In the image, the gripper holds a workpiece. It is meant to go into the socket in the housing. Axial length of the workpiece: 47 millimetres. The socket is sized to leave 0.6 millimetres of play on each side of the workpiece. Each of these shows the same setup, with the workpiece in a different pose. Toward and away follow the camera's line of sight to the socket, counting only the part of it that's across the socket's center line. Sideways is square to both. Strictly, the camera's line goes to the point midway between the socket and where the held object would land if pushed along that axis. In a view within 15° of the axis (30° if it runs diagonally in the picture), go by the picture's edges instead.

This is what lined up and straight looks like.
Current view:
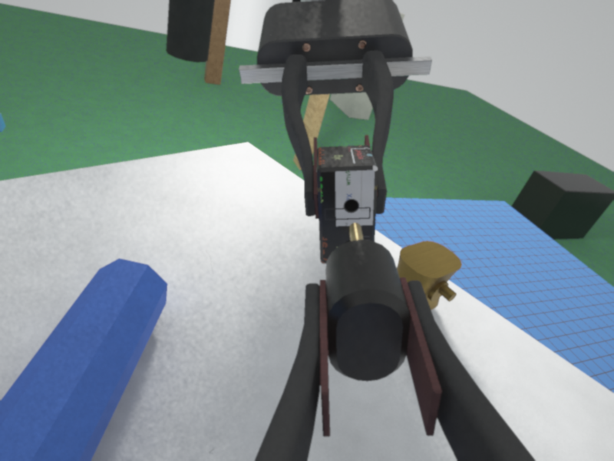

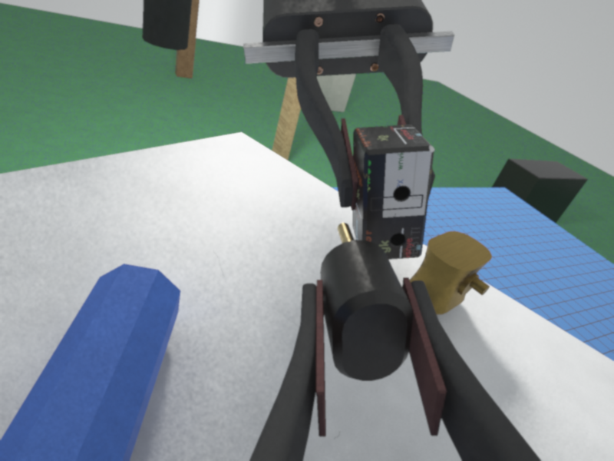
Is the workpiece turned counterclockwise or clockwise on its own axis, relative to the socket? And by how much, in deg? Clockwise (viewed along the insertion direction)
0 deg
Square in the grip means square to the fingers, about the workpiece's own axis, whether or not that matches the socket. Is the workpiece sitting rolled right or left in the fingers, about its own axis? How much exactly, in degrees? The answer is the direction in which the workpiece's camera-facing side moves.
0 deg
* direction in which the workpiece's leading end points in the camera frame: [-0.10, -0.50, 0.86]

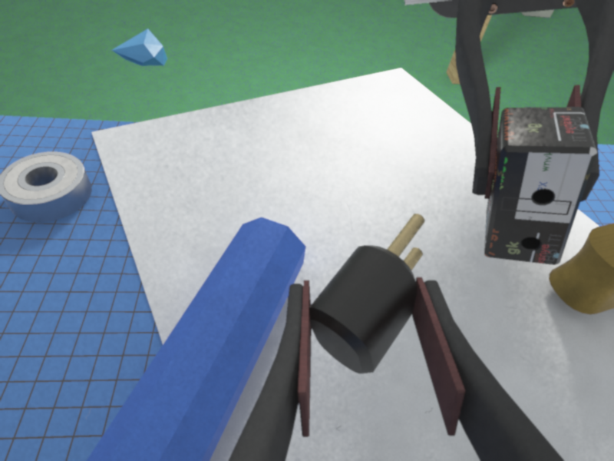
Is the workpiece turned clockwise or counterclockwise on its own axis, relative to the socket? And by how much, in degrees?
clockwise, 5 deg
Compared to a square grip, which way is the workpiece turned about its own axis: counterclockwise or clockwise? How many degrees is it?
counterclockwise, 10 deg
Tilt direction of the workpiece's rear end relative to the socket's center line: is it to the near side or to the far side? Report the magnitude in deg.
far side, 11 deg
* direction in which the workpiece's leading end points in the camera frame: [0.62, -0.69, 0.37]

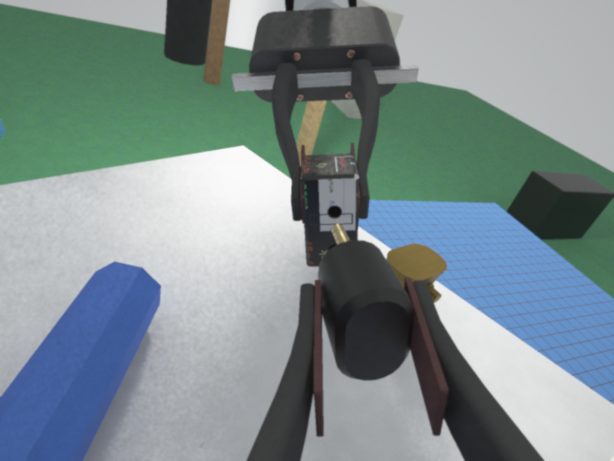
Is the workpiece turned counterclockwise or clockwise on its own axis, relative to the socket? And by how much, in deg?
0 deg
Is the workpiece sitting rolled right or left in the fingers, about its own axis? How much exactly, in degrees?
0 deg
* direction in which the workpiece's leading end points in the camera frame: [-0.16, -0.48, 0.86]

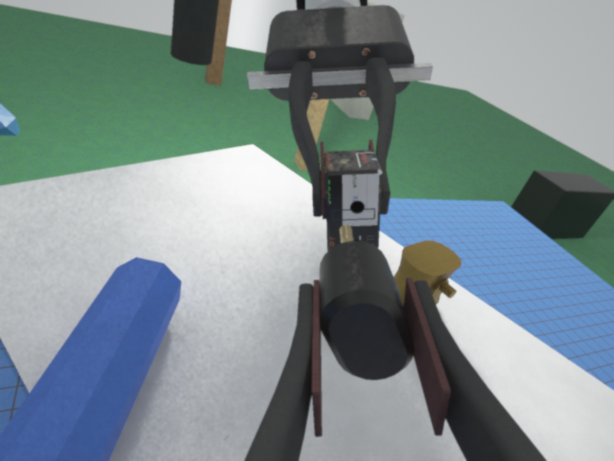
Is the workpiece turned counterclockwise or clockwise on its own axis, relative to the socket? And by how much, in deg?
counterclockwise, 20 deg
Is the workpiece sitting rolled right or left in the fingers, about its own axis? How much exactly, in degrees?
left, 20 deg
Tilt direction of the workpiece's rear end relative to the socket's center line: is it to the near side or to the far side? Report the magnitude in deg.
0 deg
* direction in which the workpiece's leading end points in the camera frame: [0.02, -0.49, 0.87]

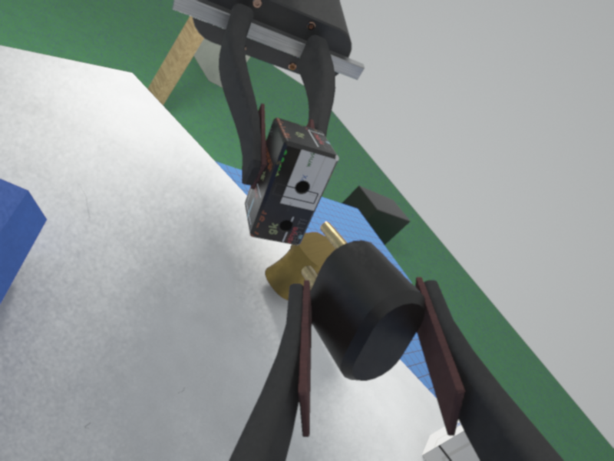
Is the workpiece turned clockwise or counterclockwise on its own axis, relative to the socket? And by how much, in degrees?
clockwise, 1 deg
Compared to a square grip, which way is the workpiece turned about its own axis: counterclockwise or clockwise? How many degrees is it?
clockwise, 26 deg
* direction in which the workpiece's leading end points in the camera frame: [-0.41, -0.52, 0.75]

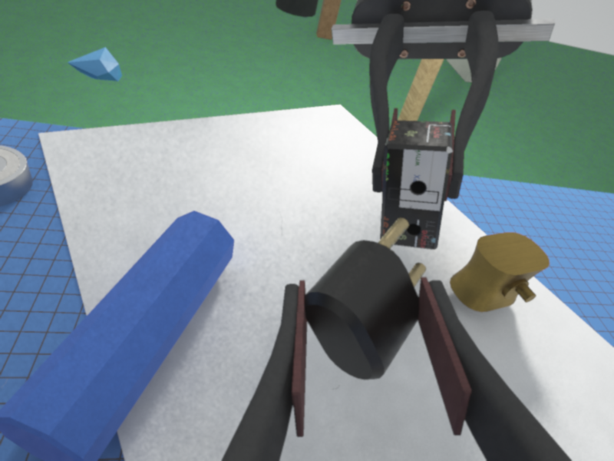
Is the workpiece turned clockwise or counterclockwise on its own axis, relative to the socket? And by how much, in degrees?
counterclockwise, 24 deg
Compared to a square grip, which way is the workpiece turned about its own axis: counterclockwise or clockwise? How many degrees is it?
counterclockwise, 28 deg
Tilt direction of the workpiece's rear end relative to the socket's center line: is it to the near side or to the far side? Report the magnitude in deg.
far side, 7 deg
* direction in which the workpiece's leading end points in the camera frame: [0.60, -0.57, 0.57]

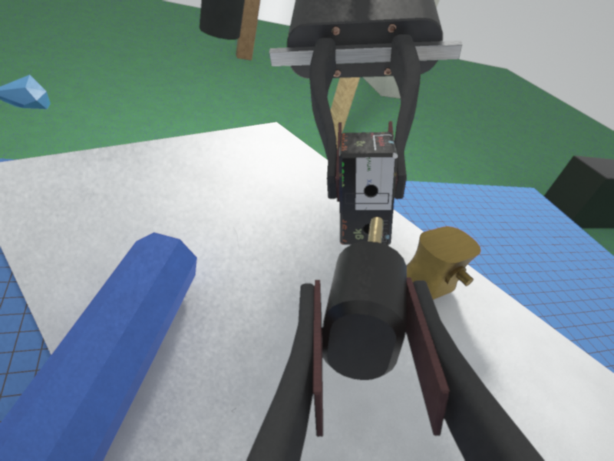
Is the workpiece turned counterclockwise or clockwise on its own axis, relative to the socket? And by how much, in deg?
clockwise, 7 deg
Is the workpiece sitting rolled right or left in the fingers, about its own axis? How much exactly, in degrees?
right, 6 deg
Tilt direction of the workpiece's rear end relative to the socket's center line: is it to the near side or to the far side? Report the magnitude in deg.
far side, 3 deg
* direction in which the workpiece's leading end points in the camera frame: [0.21, -0.59, 0.78]
